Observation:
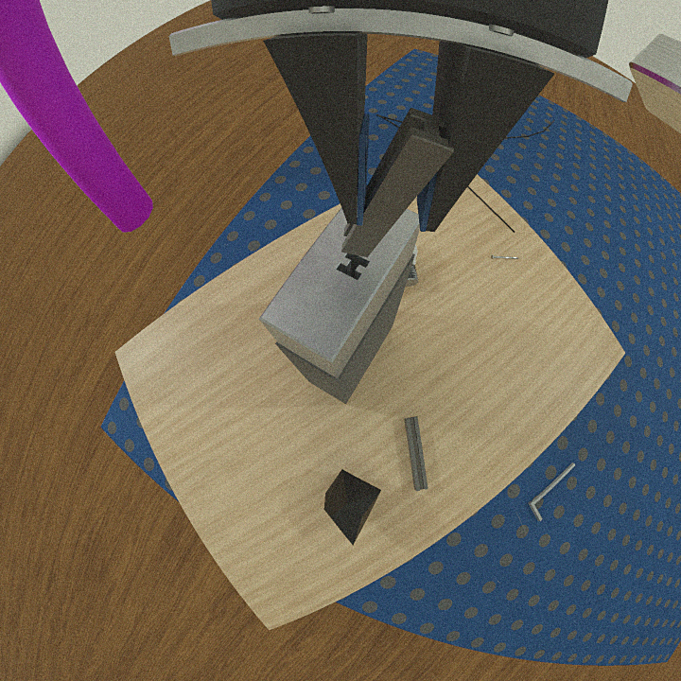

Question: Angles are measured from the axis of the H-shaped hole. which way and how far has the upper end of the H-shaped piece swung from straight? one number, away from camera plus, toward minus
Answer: -8°
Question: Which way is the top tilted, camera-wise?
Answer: Toward the camera.
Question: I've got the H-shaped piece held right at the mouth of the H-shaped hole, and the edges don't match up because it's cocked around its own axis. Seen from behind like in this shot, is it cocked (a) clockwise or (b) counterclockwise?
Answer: b
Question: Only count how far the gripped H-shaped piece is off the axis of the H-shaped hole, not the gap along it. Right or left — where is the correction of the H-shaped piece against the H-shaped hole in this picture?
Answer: Left
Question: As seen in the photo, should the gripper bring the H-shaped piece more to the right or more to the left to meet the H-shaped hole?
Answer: It should bring it more to the left.
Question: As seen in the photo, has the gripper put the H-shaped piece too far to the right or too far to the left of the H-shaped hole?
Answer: It has put it too far to the right.
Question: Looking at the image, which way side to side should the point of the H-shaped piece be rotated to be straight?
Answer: Right
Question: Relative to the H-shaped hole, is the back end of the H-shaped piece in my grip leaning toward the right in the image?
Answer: Yes
